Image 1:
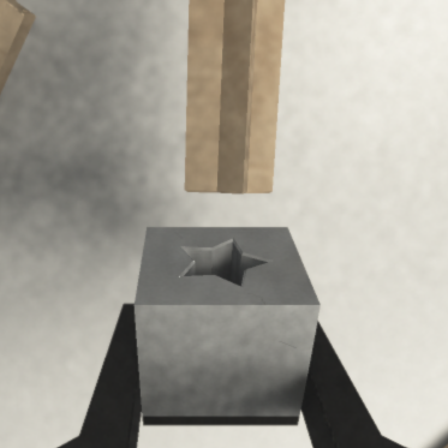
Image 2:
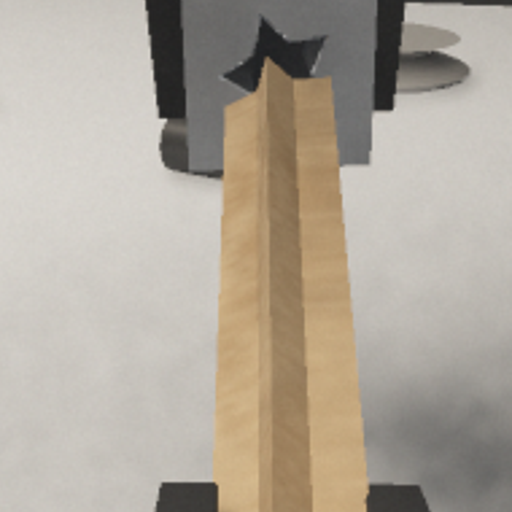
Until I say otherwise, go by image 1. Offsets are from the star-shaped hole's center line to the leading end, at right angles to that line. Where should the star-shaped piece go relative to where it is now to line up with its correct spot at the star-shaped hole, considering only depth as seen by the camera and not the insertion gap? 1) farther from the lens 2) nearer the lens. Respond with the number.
2

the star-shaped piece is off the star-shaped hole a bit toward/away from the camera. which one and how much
away, 2.4 mm

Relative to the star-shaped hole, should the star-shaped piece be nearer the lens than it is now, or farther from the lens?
Nearer

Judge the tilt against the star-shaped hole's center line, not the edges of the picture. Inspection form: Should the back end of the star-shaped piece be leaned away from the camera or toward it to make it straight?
The back end should be leaned 19° toward the camera.

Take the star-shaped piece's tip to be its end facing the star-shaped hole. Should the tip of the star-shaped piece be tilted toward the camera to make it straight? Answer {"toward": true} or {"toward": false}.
{"toward": false}
